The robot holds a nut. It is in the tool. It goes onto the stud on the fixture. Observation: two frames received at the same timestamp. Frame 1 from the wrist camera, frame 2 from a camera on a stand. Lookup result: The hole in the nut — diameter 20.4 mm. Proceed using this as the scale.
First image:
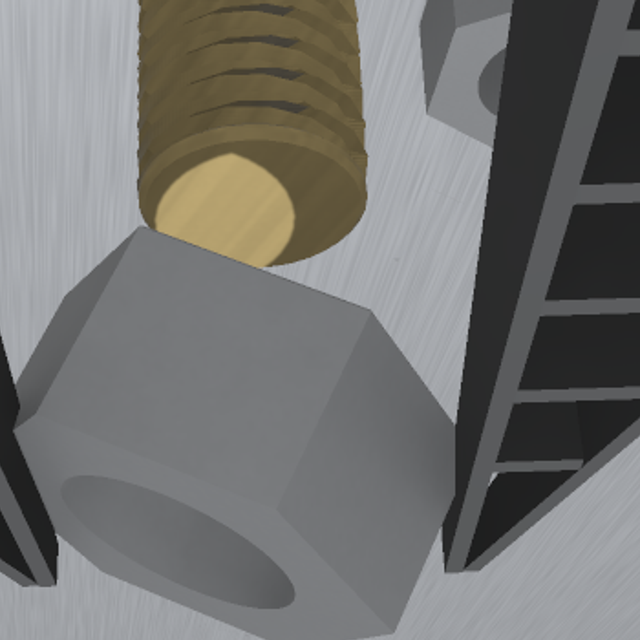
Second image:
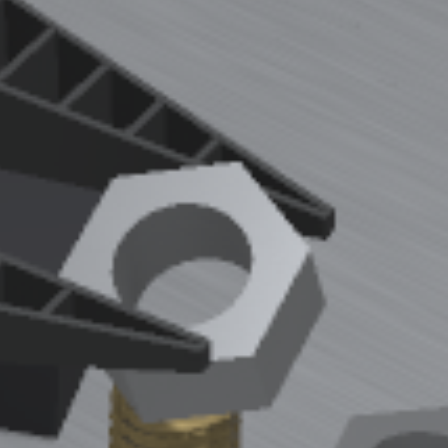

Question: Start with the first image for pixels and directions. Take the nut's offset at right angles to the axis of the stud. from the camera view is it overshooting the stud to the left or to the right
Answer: to the right

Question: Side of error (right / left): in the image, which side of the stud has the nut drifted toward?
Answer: Right

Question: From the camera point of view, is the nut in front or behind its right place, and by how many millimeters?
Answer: Behind, 3.4 mm

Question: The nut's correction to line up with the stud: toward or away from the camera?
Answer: Toward

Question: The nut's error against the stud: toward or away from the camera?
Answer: Away

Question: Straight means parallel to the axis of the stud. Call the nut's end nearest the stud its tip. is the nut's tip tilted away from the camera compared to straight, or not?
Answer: no

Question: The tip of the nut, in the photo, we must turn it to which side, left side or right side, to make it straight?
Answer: left

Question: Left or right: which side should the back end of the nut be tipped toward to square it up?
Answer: Right
